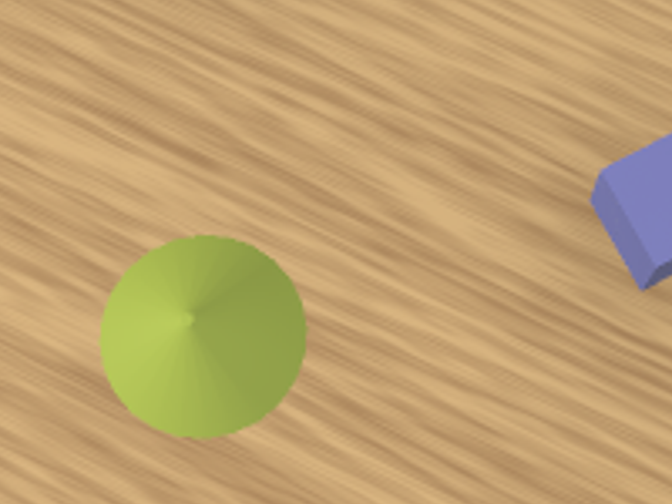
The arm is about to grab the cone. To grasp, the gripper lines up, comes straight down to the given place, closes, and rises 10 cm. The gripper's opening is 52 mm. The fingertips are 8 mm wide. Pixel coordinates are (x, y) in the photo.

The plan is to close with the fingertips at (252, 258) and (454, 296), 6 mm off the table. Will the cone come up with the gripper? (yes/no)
no
